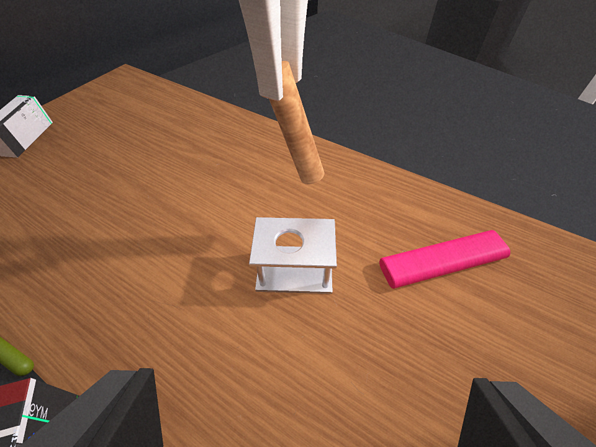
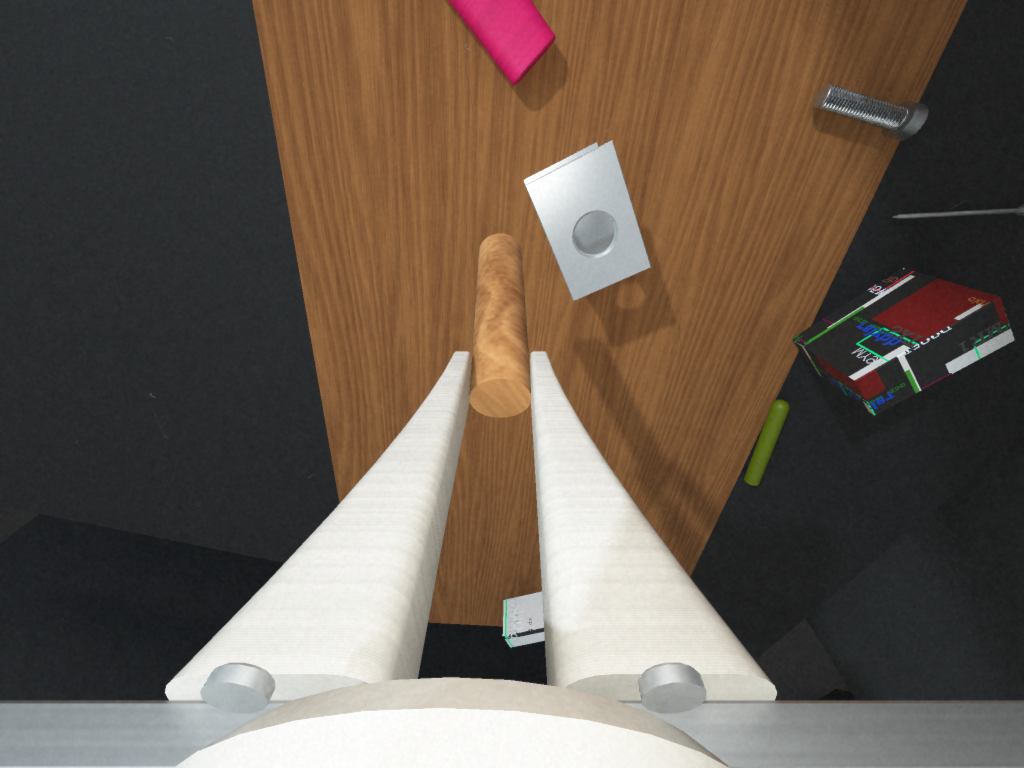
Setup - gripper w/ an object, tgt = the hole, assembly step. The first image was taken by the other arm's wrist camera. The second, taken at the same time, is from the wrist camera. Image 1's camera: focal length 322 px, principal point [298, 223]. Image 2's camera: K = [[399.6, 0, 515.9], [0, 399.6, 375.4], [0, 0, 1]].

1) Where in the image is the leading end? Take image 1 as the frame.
[312, 176]
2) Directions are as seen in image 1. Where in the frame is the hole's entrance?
[289, 240]
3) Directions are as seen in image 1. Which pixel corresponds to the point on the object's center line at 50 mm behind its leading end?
[290, 115]
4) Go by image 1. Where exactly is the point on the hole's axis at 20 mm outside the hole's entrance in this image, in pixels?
[288, 223]
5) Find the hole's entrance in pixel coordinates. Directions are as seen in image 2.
[595, 234]
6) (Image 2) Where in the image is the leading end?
[500, 253]
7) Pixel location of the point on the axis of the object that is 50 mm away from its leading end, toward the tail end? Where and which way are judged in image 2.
[500, 331]
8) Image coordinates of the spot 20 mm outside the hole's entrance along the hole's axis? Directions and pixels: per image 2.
[603, 243]
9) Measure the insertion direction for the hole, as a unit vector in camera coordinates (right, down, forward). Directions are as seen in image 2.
[0.00, -0.49, 0.87]
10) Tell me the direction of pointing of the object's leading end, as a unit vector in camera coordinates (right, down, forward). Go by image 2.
[-0.03, -0.74, 0.67]
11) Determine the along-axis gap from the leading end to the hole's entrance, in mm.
24.5 mm
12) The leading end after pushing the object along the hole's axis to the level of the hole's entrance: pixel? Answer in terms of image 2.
[502, 242]
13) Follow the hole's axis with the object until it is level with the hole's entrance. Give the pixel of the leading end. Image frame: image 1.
[311, 198]
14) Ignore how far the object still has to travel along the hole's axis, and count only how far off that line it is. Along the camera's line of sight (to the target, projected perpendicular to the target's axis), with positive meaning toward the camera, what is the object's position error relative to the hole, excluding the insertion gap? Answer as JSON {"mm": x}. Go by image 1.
{"mm": -41.0}
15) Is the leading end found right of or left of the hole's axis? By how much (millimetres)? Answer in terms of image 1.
right, 17.1 mm
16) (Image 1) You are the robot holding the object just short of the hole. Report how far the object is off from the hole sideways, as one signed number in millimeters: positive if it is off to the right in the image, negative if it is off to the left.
+17.1 mm
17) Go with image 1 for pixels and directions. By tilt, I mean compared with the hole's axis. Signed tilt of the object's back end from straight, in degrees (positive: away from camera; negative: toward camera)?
+7°
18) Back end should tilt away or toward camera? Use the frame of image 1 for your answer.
toward
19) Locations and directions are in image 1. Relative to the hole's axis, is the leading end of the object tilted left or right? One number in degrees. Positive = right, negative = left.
18
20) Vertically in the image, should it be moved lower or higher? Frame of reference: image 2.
Higher
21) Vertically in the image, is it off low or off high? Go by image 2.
Low
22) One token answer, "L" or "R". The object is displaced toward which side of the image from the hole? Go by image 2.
L
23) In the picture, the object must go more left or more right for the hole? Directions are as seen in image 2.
More right
